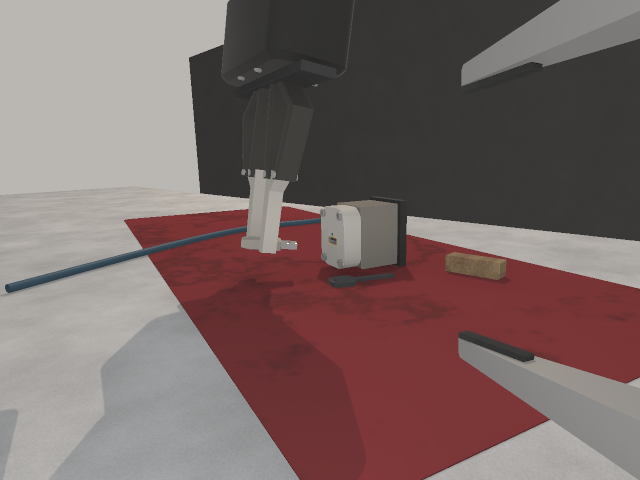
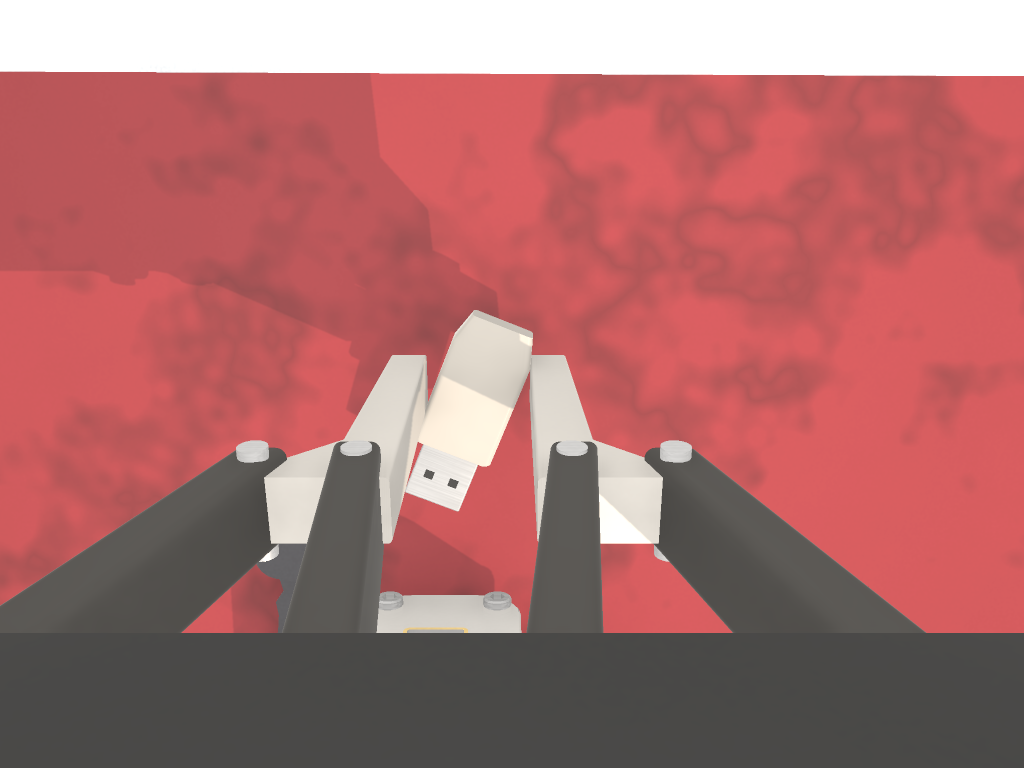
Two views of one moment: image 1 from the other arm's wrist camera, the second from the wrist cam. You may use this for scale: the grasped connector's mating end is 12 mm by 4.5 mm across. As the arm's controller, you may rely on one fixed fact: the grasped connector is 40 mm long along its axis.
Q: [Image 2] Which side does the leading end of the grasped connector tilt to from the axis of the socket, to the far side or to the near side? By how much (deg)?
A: Far side, 9°
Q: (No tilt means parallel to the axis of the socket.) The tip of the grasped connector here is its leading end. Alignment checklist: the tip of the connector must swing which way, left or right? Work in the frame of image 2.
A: right
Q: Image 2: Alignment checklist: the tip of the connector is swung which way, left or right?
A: left
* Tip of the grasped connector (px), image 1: (296, 245)
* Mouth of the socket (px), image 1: (332, 240)
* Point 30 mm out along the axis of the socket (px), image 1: (297, 245)
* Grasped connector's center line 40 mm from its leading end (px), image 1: (242, 242)
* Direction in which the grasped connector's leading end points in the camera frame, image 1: [0.99, 0.06, 0.14]
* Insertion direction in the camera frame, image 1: [0.87, -0.12, 0.47]
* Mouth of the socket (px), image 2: (435, 634)
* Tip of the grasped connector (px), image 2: (432, 498)
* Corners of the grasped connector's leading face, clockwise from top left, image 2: (407, 483), (460, 503), (458, 512), (404, 492)
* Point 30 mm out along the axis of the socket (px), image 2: (432, 502)
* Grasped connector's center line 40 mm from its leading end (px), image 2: (502, 325)
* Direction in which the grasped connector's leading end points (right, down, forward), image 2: [-0.37, 0.89, 0.27]
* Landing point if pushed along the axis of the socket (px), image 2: (435, 634)
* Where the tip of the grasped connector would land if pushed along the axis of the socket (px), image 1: (332, 240)
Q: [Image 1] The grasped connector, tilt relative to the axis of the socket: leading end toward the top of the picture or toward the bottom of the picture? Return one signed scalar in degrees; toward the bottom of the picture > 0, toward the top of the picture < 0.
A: 11
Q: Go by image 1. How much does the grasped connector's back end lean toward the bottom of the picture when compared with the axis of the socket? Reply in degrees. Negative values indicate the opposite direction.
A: -11
